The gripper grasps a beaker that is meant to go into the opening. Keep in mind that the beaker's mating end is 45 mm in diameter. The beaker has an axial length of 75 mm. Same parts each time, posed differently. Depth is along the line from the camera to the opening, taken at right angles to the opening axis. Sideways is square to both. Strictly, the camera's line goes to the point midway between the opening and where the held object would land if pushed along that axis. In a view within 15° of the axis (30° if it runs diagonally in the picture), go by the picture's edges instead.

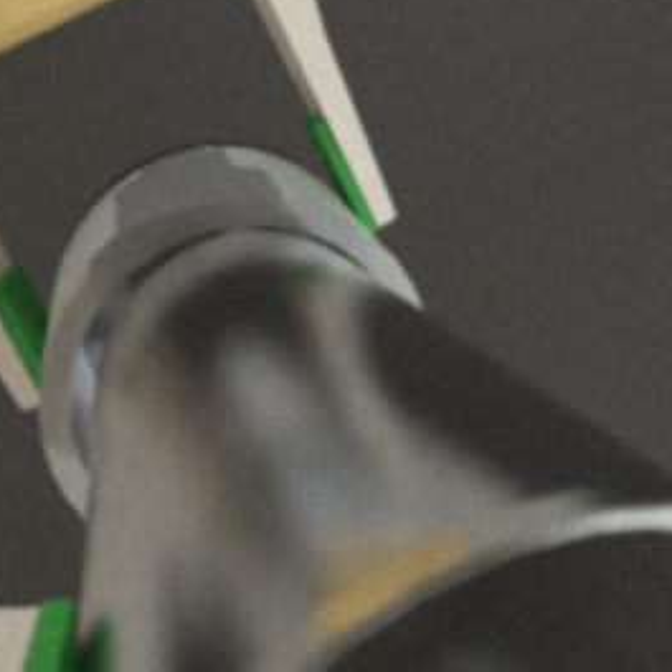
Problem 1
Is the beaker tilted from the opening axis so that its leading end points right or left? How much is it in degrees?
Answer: left, 4°
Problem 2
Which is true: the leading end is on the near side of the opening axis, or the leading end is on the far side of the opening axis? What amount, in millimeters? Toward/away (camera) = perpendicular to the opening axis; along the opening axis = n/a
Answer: near side, 3.3 mm
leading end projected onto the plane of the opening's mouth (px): (246, 368)
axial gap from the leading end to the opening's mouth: 3.4 mm

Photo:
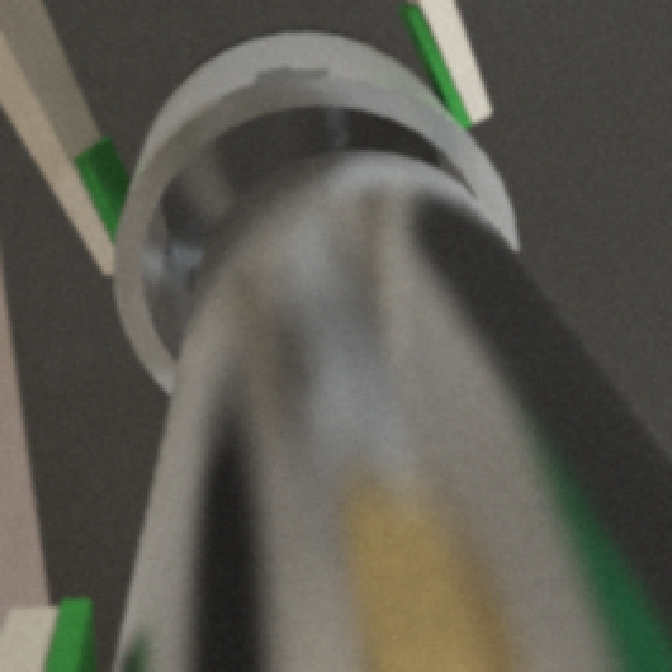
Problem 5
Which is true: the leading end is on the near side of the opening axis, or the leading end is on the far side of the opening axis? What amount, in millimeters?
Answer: far side, 2.1 mm
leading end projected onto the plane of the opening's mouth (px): (347, 278)
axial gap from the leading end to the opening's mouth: 2.7 mm

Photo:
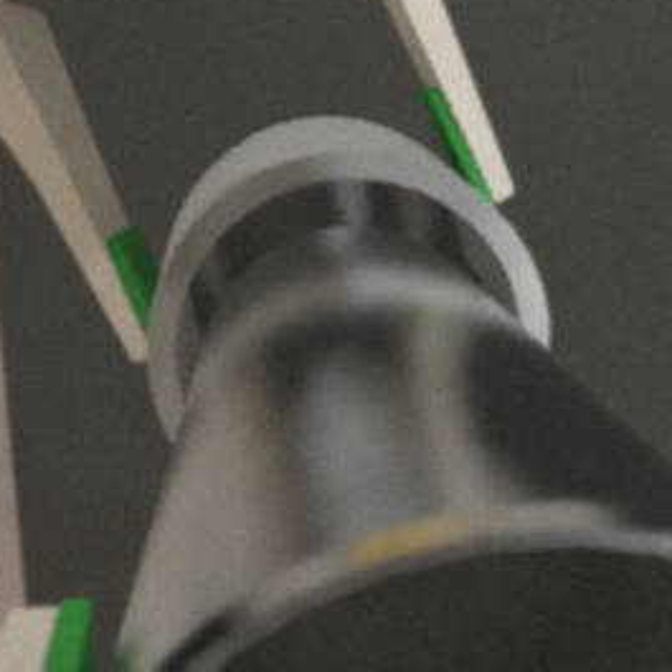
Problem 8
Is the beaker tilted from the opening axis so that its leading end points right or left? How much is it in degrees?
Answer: 0°
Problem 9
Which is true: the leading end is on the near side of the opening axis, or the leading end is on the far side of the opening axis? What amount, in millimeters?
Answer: far side, 3.4 mm
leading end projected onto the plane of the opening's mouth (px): (349, 372)
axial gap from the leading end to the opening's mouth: 0.2 mm

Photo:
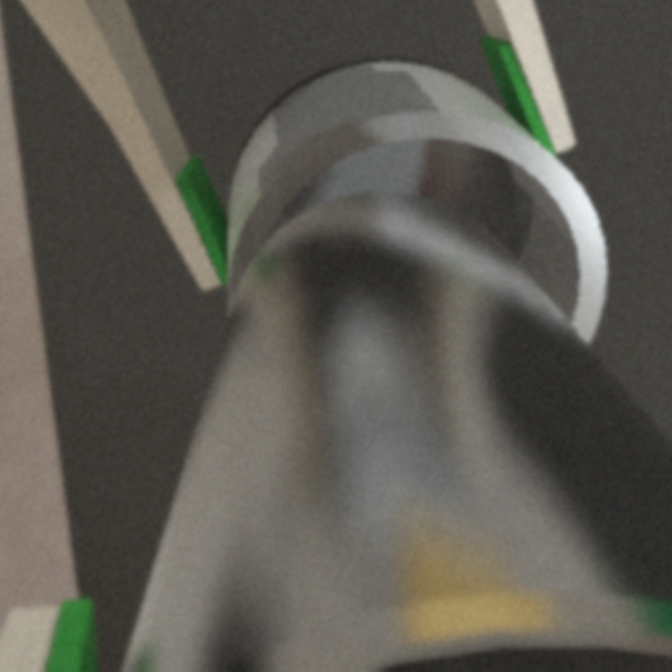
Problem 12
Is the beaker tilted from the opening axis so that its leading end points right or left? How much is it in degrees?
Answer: right, 3°
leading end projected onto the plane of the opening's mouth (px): (372, 303)
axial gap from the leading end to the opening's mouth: 8.2 mm

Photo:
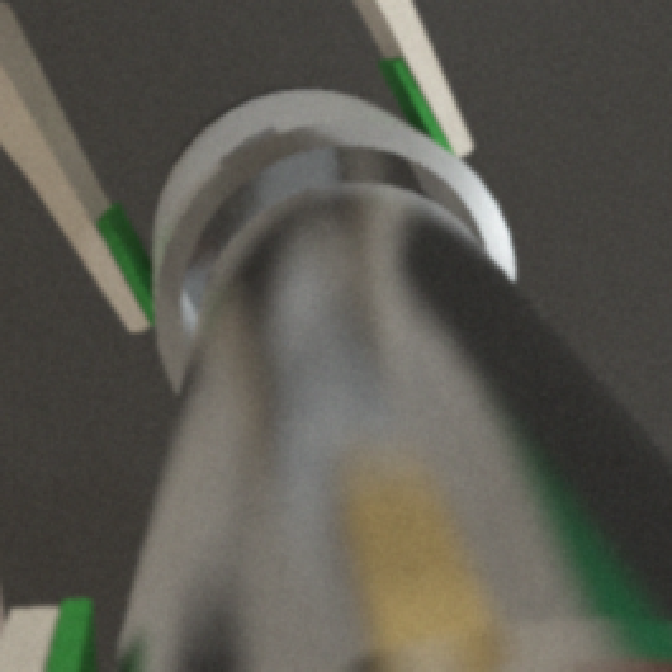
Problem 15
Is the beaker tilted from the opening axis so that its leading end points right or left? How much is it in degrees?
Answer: right, 9°
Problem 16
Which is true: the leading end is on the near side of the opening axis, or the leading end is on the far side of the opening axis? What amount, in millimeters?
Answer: near side, 2.4 mm
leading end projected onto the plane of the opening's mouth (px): (332, 291)
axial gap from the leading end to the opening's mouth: 11.7 mm

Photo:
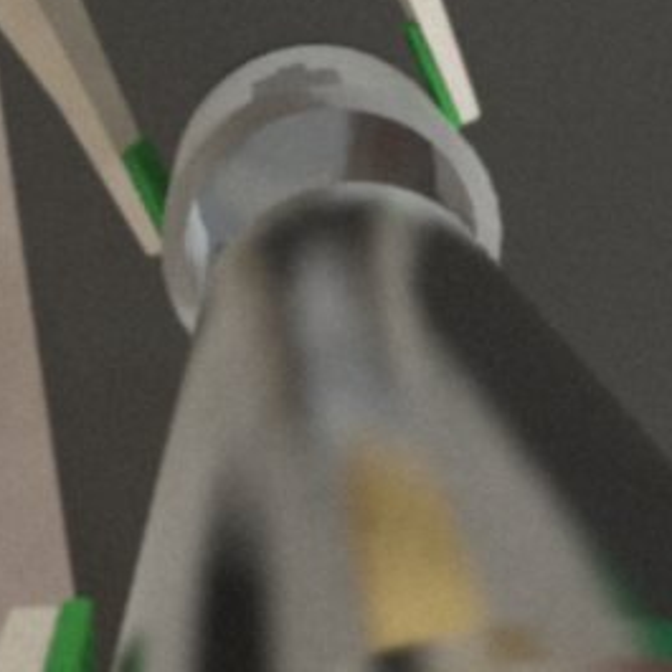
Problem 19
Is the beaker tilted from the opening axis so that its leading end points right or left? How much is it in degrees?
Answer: 0°
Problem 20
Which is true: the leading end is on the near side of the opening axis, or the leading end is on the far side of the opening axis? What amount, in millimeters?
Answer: 0.0 mm
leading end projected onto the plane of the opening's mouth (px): (331, 248)
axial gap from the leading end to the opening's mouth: 23.6 mm

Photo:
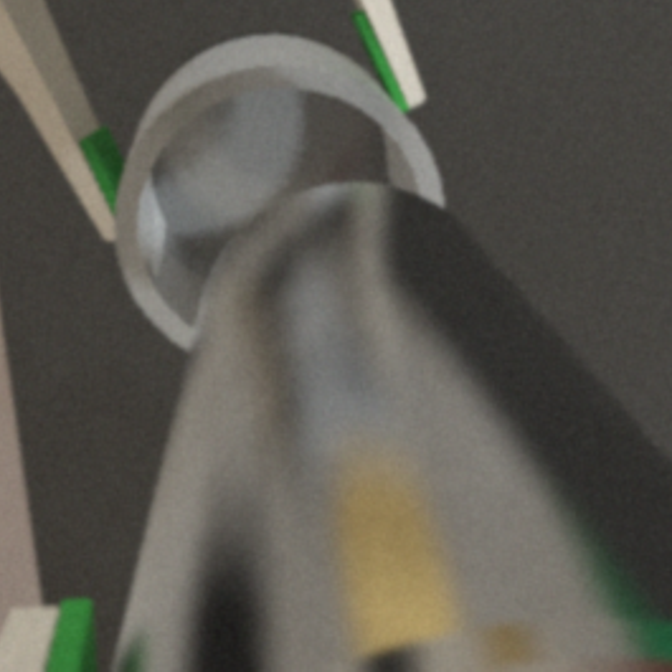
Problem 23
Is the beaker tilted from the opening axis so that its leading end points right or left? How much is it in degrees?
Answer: right, 2°
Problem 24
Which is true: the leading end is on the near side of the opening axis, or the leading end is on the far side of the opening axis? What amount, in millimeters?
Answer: far side, 4.9 mm
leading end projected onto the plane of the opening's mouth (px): (324, 240)
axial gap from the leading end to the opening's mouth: 28.8 mm

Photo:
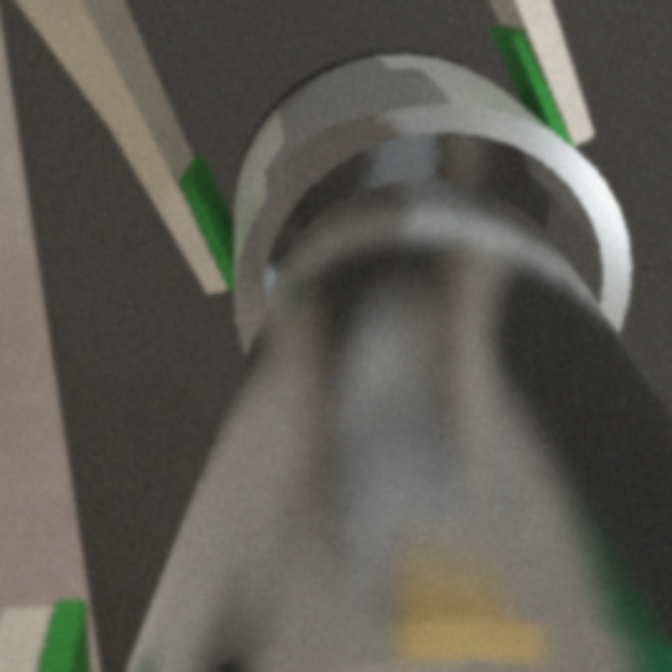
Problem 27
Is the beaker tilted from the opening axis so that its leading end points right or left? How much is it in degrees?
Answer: right, 9°
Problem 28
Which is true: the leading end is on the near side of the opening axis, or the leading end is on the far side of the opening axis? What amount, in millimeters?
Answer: far side, 0.8 mm
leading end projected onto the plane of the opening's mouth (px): (416, 307)
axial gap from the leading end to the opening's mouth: 3.7 mm
